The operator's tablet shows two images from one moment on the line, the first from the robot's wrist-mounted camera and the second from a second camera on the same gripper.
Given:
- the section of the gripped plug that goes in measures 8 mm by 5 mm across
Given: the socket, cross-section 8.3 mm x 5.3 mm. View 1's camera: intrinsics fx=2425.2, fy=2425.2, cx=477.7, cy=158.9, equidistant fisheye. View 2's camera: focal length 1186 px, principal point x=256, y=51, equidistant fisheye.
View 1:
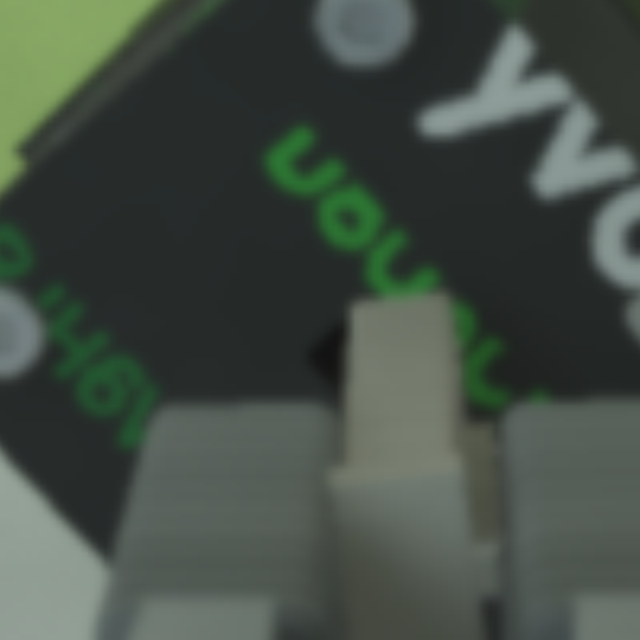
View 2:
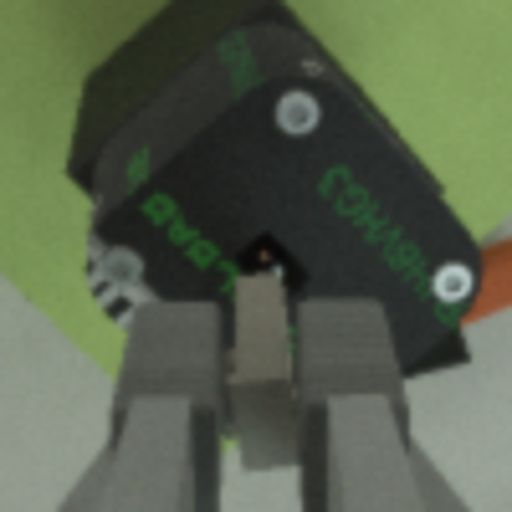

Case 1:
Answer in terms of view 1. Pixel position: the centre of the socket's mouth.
x=389, y=382
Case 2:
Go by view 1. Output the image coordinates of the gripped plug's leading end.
x=410, y=369
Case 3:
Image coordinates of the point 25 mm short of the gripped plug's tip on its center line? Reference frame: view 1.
x=409, y=567
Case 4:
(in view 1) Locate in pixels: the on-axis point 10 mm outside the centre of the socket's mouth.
x=368, y=451
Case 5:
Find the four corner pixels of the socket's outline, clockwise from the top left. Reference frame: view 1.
x=300, y=355, x=374, y=294, x=477, y=409, x=403, y=467
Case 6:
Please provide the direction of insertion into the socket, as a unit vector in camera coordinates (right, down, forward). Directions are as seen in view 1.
[0.07, -0.26, 0.96]
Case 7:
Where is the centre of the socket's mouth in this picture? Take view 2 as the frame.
x=272, y=268
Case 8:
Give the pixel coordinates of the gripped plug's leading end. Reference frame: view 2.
x=262, y=306
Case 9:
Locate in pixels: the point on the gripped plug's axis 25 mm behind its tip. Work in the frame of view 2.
x=265, y=416
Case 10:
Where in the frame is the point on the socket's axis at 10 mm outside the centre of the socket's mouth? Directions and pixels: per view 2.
x=282, y=302
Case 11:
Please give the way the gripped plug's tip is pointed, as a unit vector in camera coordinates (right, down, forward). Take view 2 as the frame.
[-0.01, -0.21, 0.98]
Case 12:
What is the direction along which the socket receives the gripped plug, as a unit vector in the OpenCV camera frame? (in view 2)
[-0.10, -0.19, 0.98]
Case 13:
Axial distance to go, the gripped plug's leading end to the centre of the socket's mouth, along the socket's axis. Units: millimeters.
4.9 mm
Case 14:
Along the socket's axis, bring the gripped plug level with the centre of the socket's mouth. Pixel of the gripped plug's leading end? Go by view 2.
x=258, y=289
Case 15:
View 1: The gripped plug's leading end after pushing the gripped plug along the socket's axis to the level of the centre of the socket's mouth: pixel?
x=419, y=338
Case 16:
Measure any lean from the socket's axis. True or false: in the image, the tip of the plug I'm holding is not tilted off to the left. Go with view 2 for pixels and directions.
True
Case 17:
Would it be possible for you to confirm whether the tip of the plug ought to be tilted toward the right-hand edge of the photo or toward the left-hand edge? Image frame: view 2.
It ought to be tilted toward the left-hand edge.
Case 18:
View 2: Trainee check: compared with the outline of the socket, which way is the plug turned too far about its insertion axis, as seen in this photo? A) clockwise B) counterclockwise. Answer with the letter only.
A
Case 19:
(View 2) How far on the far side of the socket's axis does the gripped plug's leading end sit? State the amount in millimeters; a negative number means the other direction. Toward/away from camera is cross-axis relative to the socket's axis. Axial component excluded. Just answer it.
2.1
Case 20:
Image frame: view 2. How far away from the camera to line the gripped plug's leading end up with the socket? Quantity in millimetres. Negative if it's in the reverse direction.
-2.1
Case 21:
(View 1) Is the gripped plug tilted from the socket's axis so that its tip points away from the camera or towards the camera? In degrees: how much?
Away, 2 degrees
